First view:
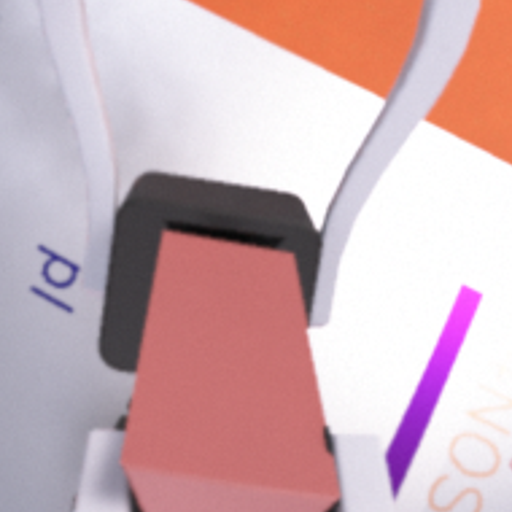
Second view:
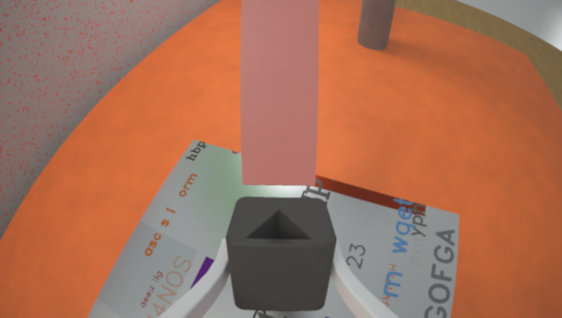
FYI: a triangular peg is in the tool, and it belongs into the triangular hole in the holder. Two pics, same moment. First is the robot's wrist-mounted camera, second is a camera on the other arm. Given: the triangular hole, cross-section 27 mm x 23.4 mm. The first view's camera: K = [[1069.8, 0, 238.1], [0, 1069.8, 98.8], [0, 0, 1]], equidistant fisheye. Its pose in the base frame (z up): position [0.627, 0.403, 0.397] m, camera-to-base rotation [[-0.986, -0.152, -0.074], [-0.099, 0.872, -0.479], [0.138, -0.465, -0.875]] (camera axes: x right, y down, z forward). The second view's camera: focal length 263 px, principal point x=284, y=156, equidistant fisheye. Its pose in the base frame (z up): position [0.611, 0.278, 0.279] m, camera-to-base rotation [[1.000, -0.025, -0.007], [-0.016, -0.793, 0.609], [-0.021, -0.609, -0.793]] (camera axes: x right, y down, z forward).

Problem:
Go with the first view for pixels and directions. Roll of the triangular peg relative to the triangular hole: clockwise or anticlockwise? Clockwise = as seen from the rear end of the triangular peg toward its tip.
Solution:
clockwise
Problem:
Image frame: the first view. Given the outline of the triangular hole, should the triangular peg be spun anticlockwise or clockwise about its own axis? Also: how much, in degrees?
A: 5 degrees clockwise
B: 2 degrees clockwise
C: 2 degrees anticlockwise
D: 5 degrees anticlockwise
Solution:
C
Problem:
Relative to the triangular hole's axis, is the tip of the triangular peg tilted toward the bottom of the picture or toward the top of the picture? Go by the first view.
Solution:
up
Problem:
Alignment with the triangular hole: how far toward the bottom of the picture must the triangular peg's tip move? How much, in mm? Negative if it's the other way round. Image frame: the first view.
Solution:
2.8
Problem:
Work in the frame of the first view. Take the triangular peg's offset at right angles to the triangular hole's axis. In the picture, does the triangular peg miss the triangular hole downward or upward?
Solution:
It misses upward in the picture.
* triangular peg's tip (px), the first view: x=221, y=277
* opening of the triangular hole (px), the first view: x=219, y=263
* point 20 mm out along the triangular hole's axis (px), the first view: x=219, y=284
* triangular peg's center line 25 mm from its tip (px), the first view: x=221, y=323
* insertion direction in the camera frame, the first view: [-0.01, -0.07, 1.00]
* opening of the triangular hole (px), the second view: x=278, y=227
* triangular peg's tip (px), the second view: x=279, y=179
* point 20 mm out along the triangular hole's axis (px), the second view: x=279, y=187
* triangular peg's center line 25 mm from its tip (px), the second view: x=279, y=114
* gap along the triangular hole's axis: 25.1 mm
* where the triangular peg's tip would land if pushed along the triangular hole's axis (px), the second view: x=278, y=231
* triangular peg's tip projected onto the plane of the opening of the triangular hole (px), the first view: x=222, y=251
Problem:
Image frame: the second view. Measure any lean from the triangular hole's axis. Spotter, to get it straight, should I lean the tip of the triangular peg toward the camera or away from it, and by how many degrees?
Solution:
Away from the camera, 6°
